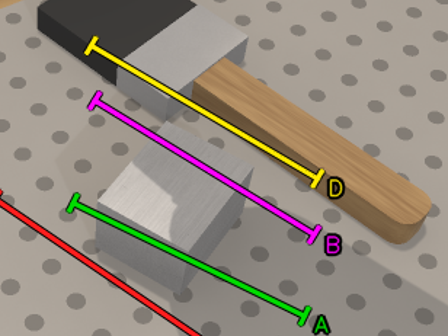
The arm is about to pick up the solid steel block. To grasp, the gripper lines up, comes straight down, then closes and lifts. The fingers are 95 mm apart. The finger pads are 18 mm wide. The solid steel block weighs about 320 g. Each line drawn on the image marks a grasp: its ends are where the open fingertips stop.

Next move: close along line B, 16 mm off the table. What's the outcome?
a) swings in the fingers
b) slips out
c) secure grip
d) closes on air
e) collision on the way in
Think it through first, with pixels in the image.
Open fingertips: [94, 100] and [314, 234]
Way in: clear.
The fingers overlap it by 11 mm from their tips.
Width at the pads: 35 mm
Once gripped, the pads press on it head-on.
Weight: about 320 g
Center of mass: [173, 207], 18 mm horizontally from the middle of where it's gripped
The pads can hold that.
Answer: c
